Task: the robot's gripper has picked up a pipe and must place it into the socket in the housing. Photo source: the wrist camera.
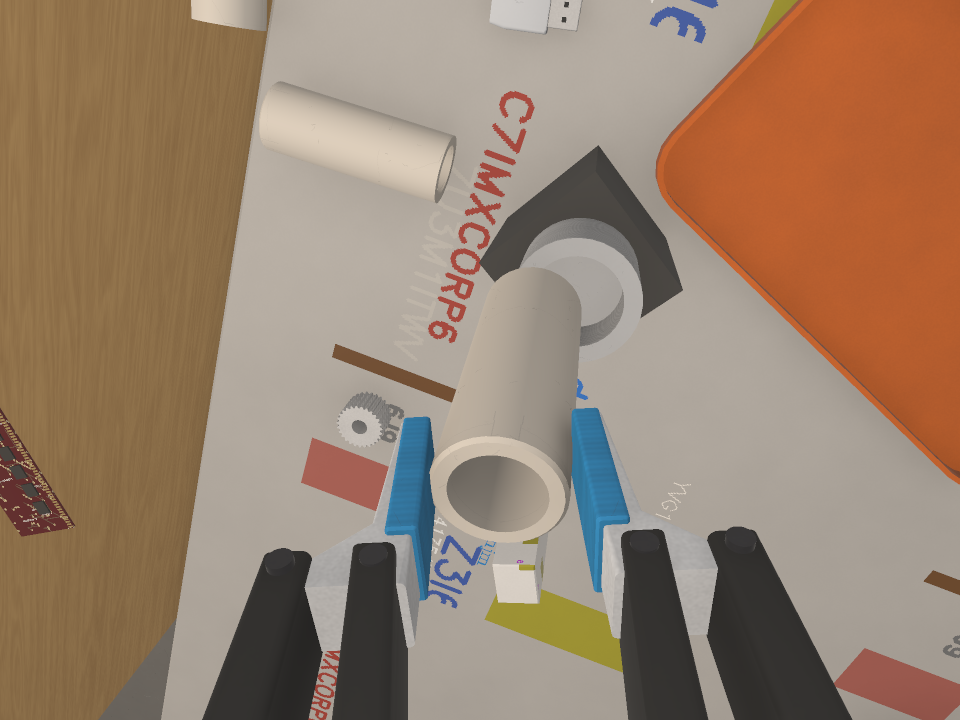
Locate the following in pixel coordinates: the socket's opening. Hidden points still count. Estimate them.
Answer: [575, 302]
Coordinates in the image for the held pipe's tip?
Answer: [532, 311]
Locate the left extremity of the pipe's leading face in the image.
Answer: [485, 302]
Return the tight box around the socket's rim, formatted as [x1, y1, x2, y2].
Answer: [528, 256, 624, 346]
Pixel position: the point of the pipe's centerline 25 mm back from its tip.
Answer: [524, 355]
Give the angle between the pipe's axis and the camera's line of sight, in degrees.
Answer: 29
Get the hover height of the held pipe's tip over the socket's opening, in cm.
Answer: 1.08
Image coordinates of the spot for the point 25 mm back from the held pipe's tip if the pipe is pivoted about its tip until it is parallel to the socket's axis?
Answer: [523, 343]
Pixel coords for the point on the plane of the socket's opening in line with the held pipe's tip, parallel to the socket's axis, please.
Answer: [536, 300]
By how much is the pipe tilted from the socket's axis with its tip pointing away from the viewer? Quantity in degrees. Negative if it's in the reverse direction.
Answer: -8
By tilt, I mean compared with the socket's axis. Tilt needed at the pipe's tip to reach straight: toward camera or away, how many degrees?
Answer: Away, 8°
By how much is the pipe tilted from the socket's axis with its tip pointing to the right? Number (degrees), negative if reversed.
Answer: -2
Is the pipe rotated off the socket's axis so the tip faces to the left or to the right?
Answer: left
